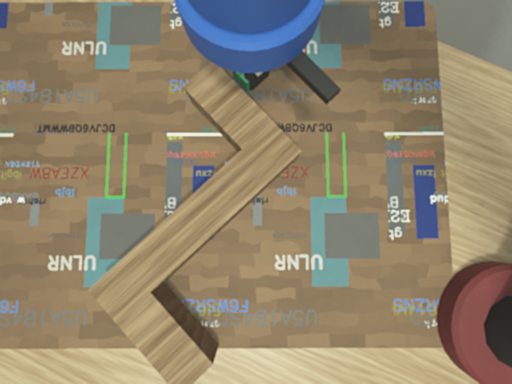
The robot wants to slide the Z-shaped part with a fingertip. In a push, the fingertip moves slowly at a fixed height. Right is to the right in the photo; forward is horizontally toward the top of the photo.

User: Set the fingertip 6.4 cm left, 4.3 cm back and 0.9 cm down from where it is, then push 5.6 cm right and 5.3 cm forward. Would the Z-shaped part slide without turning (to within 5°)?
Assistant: No.
